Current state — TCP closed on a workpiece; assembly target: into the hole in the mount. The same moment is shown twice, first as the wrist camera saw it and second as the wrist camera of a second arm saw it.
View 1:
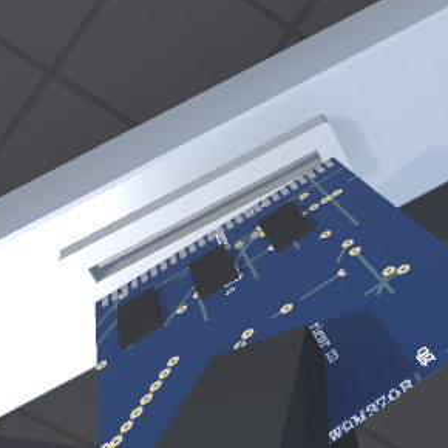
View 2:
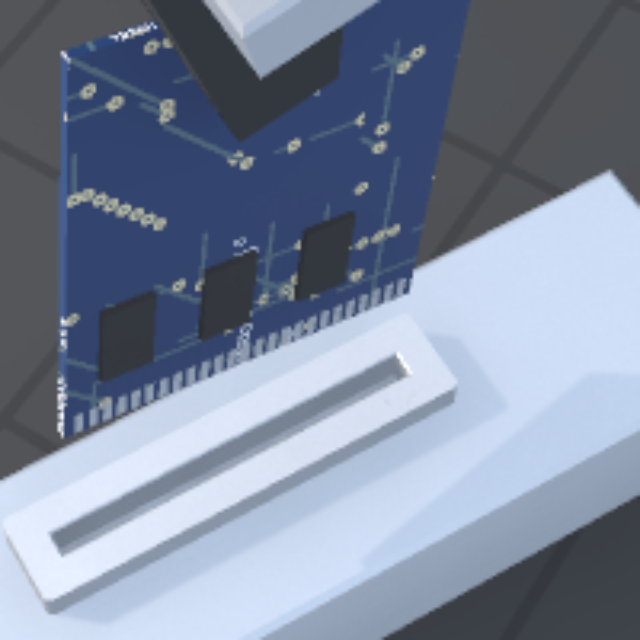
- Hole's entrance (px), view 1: (207, 216)
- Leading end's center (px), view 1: (219, 230)
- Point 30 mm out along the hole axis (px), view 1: (218, 298)
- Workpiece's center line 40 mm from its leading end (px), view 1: (268, 330)
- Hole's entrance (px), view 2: (234, 451)
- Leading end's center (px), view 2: (239, 359)
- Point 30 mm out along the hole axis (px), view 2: (229, 341)
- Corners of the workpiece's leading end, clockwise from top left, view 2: (62, 428), (398, 287), (405, 295), (68, 437)
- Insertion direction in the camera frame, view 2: [0.01, 0.51, 0.86]
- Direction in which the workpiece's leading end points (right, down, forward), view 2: [-0.08, 0.63, 0.77]
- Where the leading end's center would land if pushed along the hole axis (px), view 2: (241, 416)
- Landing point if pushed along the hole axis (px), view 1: (213, 193)

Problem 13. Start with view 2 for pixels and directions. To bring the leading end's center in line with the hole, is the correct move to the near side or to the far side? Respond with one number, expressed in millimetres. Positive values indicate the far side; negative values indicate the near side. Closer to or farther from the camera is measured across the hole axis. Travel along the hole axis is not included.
-5

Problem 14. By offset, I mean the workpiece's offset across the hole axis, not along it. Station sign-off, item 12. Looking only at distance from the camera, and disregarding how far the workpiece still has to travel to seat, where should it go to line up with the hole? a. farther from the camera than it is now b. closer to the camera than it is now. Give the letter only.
b

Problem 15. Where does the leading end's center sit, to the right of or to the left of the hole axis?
Right

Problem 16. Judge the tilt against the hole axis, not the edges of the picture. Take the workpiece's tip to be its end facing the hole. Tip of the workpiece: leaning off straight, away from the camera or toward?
Toward

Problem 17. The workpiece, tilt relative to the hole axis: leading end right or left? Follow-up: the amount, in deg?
Left, 5°

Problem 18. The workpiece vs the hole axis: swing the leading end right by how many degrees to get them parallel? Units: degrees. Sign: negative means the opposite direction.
5
